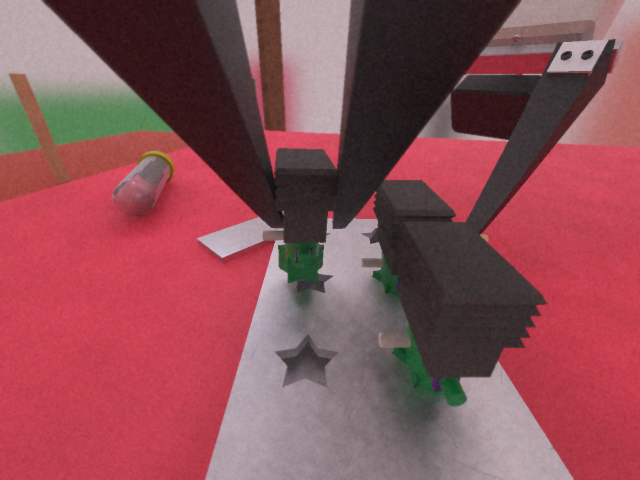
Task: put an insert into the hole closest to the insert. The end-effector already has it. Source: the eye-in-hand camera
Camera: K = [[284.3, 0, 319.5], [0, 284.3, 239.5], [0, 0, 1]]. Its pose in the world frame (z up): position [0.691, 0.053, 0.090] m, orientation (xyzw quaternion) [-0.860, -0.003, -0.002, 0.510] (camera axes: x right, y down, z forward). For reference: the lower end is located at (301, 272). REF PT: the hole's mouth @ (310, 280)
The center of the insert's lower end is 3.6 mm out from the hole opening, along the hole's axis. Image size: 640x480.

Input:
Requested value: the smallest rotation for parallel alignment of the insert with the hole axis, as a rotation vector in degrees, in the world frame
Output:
[1, -2, 0]
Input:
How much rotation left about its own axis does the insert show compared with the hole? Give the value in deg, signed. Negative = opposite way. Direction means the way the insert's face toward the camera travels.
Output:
-6.9
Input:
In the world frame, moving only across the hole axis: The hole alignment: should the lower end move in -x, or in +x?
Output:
+x
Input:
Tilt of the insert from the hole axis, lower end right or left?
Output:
left
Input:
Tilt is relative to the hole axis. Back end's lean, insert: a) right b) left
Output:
a
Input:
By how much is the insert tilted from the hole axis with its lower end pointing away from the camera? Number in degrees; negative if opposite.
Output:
-0.6
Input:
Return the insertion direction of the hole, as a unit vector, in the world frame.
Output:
[0.00, 0.00, -1.00]
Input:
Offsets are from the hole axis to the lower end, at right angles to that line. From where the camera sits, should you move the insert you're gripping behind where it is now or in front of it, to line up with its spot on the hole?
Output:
In front
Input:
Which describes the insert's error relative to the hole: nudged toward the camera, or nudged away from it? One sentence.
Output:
It's nudged away from the camera.
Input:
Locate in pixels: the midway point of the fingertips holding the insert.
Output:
(308, 224)
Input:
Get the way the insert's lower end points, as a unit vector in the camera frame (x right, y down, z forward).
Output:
[-0.05, 0.88, 0.47]
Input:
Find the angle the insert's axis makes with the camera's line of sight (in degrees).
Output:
55.6
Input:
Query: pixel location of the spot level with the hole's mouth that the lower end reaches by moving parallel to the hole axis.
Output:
(301, 278)
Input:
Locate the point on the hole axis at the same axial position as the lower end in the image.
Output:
(310, 273)
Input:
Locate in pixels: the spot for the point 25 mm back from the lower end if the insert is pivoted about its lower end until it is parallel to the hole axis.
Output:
(299, 221)
